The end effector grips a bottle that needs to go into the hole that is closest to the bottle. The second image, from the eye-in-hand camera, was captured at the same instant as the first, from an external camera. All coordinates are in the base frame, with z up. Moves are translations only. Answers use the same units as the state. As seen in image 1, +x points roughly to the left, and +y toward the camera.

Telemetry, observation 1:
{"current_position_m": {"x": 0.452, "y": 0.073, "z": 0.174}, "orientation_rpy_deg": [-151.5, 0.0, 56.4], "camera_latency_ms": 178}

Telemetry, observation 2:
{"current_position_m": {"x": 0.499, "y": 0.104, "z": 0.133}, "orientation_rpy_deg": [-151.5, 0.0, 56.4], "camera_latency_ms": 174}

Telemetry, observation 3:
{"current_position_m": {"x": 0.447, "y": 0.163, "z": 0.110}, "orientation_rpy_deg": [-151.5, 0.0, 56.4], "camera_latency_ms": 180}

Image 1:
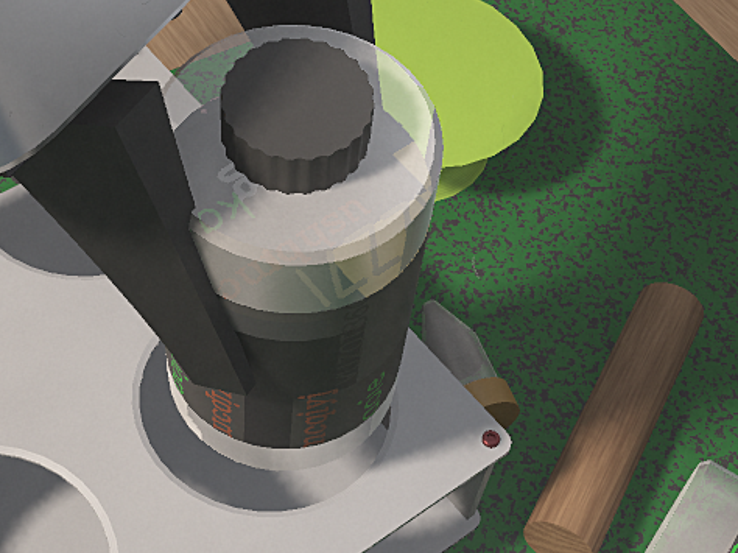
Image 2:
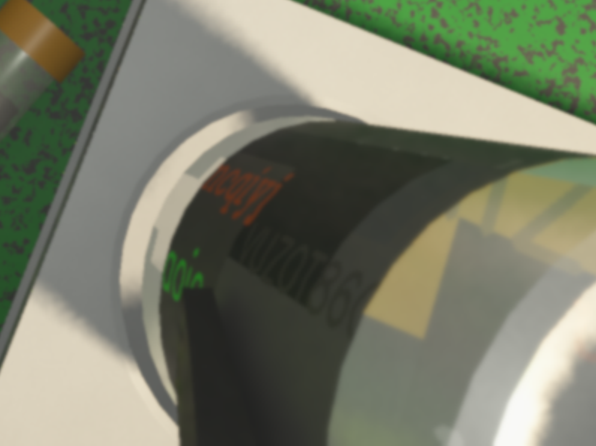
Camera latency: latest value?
180 ms

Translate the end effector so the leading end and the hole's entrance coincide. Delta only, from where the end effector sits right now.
{"x": 0.004, "y": 0.000, "z": -0.014}

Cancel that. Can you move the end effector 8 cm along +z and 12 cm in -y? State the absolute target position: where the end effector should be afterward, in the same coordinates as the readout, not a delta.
{"x": 0.447, "y": 0.043, "z": 0.190}
